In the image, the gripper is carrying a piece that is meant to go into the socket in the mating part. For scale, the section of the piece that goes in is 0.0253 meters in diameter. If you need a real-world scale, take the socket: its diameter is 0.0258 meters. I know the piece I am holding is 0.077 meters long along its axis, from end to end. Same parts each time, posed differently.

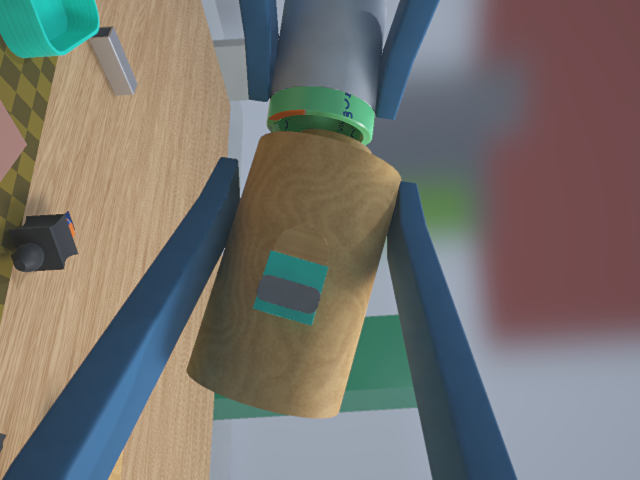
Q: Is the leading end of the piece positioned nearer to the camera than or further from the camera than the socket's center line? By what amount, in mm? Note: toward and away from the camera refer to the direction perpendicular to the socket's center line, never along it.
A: further, 4 mm
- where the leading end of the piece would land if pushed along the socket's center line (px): (335, 140)

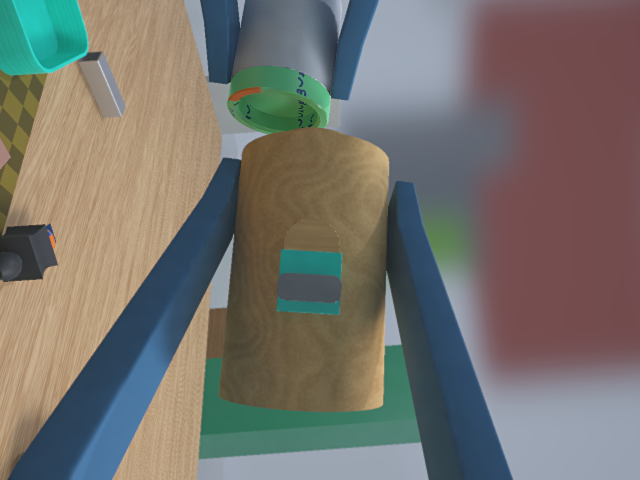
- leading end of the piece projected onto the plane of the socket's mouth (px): (319, 120)

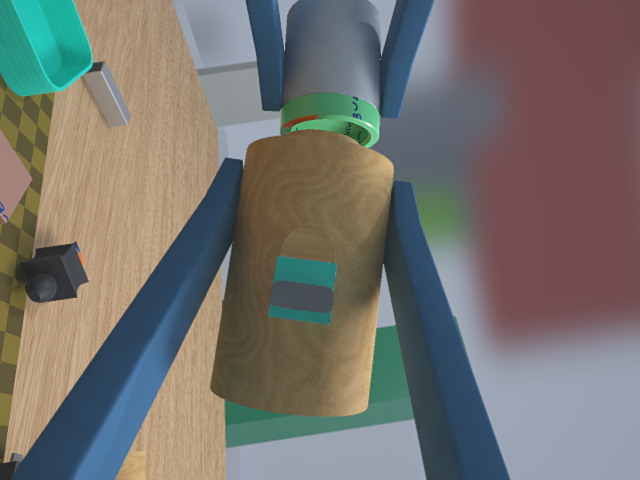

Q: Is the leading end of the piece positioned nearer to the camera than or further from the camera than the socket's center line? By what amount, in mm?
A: nearer, 6 mm
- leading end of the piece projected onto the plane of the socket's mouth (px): (323, 129)

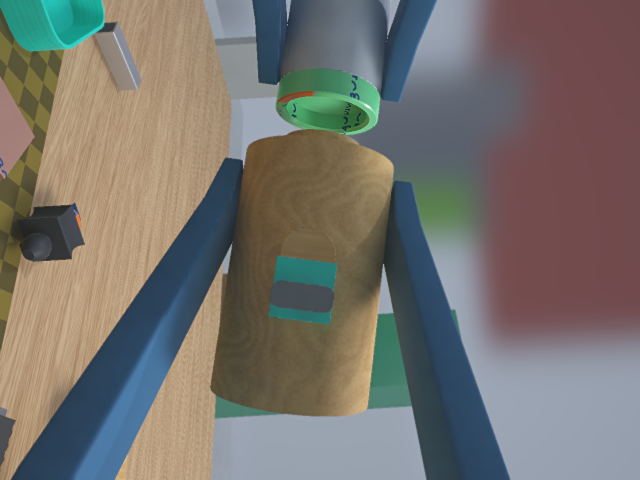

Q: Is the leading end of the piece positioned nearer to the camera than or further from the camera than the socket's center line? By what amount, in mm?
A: 0 mm
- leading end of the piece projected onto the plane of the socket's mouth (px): (326, 116)

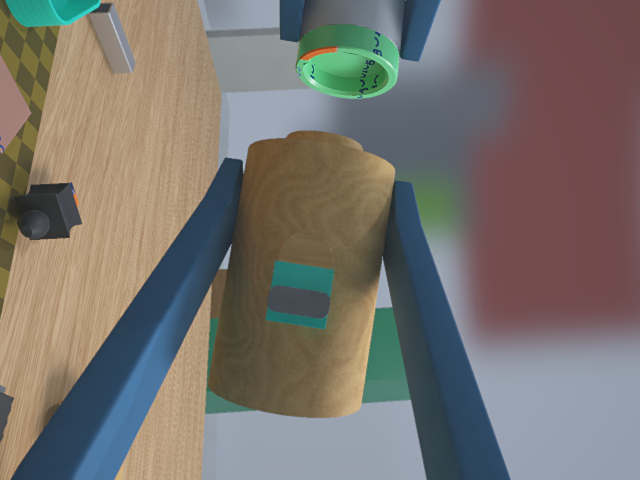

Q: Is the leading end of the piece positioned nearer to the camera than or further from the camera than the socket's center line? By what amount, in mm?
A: 0 mm
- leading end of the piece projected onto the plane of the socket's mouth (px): (333, 74)

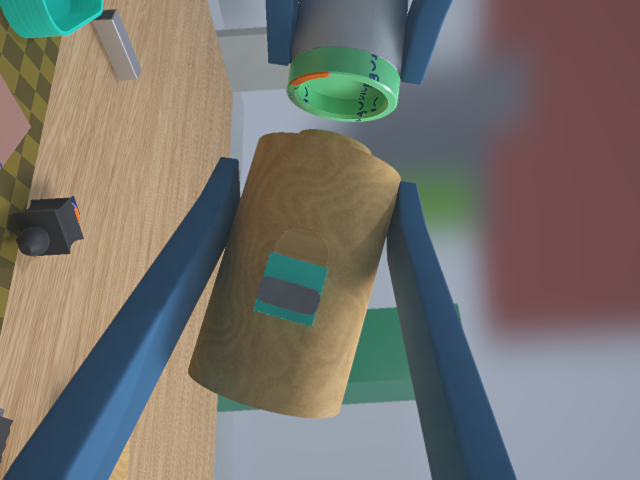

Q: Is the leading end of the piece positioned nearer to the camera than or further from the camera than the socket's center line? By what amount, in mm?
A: further, 11 mm
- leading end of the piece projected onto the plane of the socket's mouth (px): (338, 114)

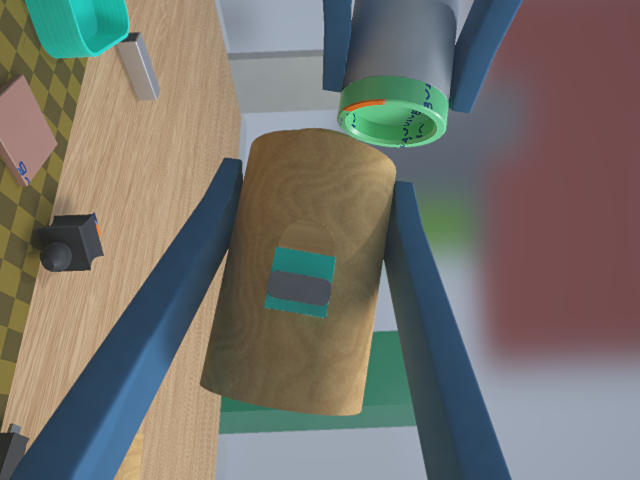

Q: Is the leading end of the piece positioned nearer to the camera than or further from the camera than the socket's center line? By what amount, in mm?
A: further, 7 mm
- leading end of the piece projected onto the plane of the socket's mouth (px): (328, 128)

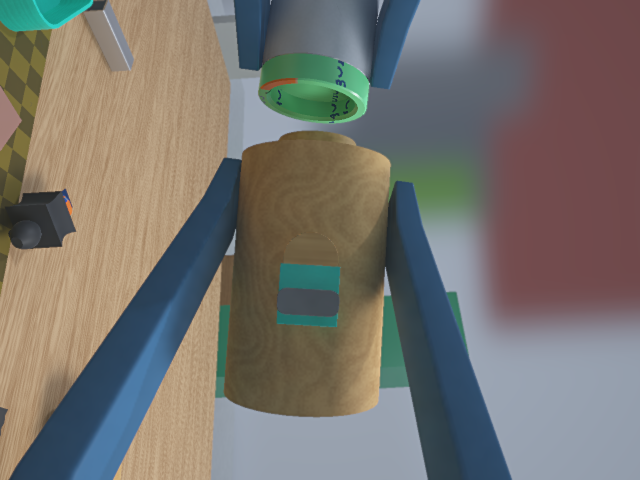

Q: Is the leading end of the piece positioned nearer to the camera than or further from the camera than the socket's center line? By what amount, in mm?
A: further, 7 mm
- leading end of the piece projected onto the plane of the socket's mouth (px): (321, 113)
